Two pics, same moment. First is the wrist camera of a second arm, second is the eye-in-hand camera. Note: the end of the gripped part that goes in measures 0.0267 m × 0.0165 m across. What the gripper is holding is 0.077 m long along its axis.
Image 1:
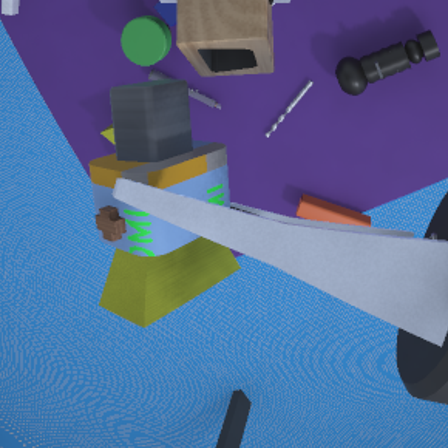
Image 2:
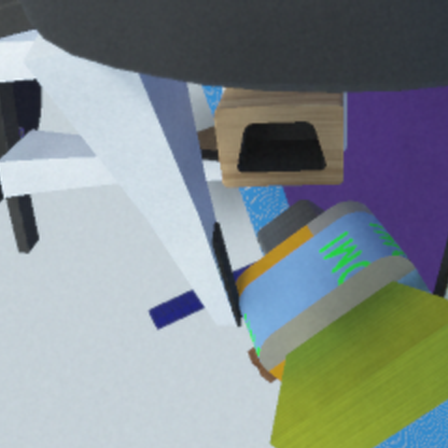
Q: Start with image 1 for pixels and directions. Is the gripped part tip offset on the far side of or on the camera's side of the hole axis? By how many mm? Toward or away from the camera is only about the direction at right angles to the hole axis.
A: Far side, 8.4 mm

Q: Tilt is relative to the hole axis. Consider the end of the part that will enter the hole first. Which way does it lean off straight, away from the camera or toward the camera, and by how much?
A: Toward the camera, 19.4°

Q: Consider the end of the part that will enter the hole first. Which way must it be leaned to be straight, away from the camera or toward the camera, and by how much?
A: Away from the camera, 19.4°

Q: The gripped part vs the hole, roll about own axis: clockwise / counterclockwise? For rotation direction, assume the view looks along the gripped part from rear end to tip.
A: Counterclockwise

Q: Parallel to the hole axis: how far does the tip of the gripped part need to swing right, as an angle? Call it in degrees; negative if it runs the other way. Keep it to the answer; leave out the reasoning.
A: 4.4

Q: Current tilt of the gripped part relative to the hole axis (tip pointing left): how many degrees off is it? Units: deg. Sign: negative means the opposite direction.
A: 4.4

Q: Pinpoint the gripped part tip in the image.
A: (152, 83)

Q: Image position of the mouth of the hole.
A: (229, 60)

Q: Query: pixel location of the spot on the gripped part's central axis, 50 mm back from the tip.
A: (165, 222)

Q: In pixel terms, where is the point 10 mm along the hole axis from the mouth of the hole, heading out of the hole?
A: (230, 89)

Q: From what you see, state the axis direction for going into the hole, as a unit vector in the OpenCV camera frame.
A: [-0.01, -0.98, 0.20]

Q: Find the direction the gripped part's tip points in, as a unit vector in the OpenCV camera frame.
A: [-0.07, -0.99, -0.14]

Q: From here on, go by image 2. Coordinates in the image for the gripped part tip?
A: (292, 230)

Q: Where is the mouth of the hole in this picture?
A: (280, 147)

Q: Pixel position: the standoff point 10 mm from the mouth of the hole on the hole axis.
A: (277, 161)

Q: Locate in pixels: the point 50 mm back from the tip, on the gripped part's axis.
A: (349, 328)

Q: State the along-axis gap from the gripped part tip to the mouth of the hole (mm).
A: 5.5 mm

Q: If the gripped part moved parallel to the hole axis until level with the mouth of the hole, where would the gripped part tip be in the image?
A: (293, 221)

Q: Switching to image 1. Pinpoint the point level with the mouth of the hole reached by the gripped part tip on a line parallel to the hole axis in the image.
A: (153, 67)

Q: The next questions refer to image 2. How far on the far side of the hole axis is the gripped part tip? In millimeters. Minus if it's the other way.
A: 26.1

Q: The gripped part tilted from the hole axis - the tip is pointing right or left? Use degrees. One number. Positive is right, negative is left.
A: -19.6

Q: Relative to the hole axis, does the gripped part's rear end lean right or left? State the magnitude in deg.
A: Right, 19.6 degrees
